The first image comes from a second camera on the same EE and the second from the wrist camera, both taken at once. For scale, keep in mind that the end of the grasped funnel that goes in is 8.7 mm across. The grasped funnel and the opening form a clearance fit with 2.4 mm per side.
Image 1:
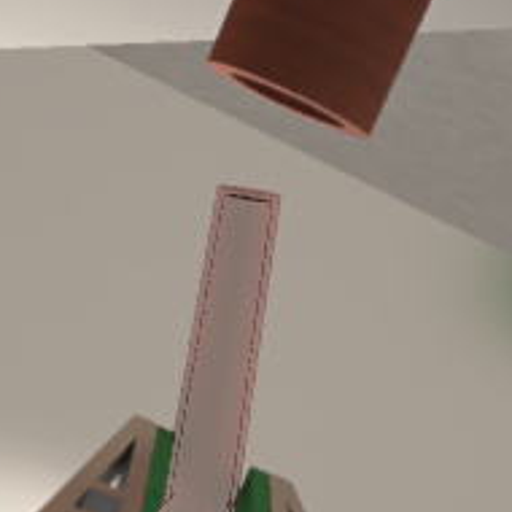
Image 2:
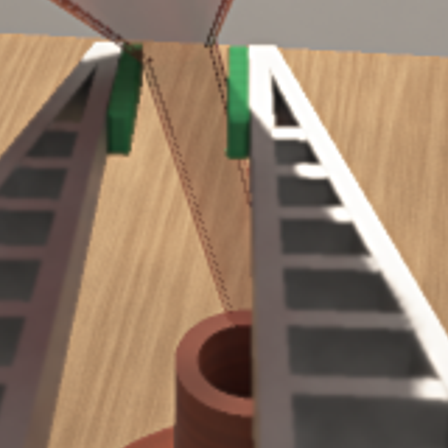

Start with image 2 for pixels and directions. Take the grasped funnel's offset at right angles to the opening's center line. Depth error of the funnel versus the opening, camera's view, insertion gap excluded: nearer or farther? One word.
nearer
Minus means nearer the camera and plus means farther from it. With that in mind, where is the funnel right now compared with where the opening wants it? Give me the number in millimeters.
-2 mm
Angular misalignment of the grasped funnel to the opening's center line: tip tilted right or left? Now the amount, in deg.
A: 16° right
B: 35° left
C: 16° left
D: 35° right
A
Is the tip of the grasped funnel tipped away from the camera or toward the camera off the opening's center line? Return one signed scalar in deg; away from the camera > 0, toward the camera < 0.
-5
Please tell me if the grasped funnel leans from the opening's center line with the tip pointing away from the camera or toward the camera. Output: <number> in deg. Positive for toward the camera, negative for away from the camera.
5
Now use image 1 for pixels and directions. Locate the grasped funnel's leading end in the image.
(249, 190)
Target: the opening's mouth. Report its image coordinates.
(287, 100)
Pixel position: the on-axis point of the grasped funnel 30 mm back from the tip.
(206, 456)
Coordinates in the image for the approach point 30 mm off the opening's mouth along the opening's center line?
(175, 355)
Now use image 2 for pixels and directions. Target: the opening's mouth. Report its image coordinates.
(250, 360)
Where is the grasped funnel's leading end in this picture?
(253, 308)
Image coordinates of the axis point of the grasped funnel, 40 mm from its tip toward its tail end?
(167, 11)
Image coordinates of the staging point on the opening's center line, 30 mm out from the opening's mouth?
(259, 163)
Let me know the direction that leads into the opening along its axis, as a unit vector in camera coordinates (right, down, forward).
[-0.02, 0.85, 0.52]
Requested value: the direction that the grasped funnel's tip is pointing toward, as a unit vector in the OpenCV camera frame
[0.25, 0.87, 0.43]
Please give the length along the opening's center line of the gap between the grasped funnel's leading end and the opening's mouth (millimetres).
10 mm
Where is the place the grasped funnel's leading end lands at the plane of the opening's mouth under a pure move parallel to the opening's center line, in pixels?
(250, 372)
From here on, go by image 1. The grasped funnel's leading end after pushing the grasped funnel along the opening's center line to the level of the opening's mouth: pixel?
(289, 99)
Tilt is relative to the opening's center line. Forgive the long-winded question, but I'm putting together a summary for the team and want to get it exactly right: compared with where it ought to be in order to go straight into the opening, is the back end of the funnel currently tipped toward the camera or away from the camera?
Away
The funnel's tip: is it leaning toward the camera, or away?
toward
